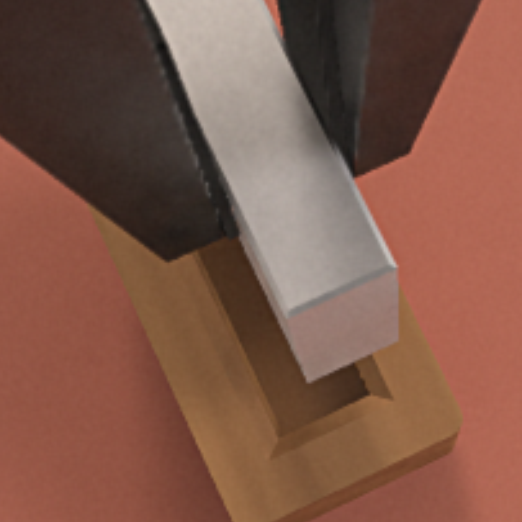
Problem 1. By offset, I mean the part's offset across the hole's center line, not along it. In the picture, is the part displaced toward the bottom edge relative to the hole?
No

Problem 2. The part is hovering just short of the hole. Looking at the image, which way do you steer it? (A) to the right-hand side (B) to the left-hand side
B

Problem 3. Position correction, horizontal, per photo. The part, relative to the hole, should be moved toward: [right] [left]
Left

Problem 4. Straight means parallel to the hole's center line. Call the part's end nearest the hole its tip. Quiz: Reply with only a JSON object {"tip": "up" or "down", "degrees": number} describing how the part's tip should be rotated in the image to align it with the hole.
{"tip": "up", "degrees": 5}
